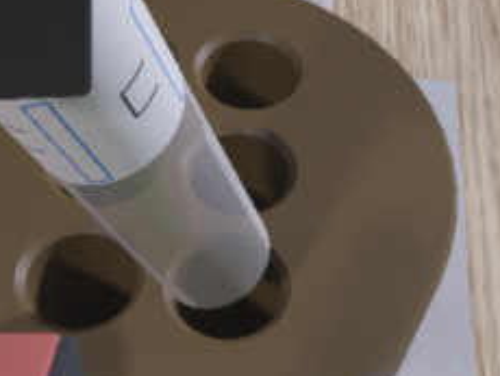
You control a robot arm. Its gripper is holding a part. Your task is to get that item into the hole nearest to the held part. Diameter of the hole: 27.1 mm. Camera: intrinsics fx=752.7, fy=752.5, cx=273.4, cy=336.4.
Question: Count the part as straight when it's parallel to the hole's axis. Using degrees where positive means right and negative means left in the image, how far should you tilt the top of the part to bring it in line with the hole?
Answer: 15.7°
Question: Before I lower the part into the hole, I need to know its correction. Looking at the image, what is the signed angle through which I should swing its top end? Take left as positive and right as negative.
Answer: -15.7°
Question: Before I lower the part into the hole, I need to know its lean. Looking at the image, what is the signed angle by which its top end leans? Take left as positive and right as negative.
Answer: 15.7°
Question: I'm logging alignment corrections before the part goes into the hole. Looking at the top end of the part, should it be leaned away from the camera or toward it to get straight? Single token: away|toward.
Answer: away
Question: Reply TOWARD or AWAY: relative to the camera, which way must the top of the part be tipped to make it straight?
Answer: AWAY
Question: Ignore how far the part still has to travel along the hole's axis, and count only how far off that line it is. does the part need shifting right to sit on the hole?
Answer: yes
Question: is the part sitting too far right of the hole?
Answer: no
